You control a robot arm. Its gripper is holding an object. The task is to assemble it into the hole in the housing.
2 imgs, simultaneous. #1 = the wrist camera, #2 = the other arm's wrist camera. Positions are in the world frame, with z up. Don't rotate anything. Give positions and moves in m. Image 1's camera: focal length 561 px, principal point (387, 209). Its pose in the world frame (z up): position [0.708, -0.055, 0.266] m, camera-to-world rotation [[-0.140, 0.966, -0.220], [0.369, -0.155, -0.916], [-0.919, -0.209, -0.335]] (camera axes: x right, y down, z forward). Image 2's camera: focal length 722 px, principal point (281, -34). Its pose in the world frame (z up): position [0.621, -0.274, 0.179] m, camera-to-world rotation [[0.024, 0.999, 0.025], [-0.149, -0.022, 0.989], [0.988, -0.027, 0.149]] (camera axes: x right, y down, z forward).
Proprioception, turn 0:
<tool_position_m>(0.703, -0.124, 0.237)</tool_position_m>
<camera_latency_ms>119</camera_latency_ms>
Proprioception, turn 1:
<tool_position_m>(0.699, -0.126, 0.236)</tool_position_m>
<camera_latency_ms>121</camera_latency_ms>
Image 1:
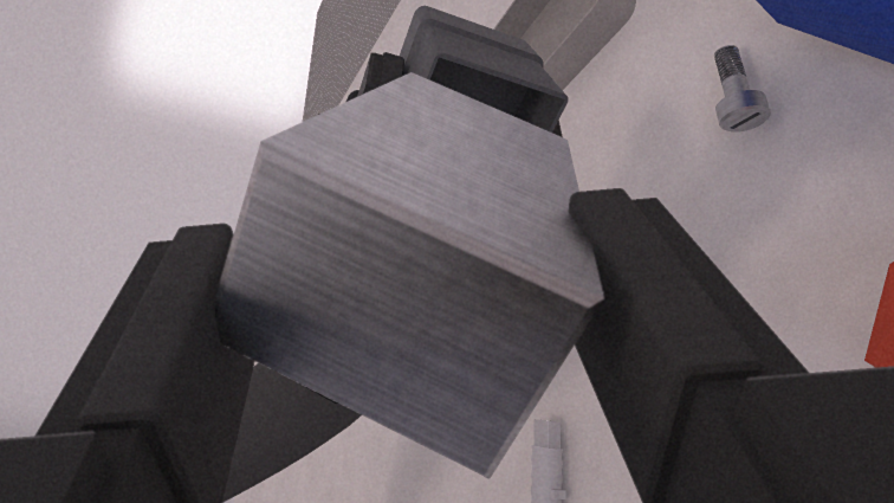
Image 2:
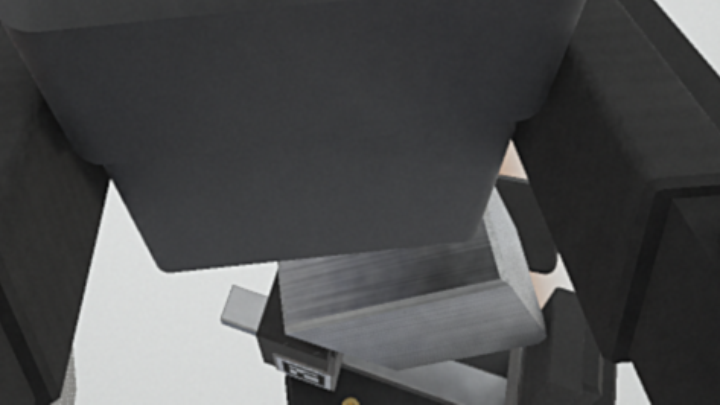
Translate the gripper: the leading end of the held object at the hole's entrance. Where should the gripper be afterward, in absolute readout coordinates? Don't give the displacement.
(0.680, -0.146, 0.221)
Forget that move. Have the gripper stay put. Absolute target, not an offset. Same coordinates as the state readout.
(0.699, -0.126, 0.236)
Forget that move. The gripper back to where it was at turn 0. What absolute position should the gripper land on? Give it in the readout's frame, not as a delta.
(0.703, -0.124, 0.237)
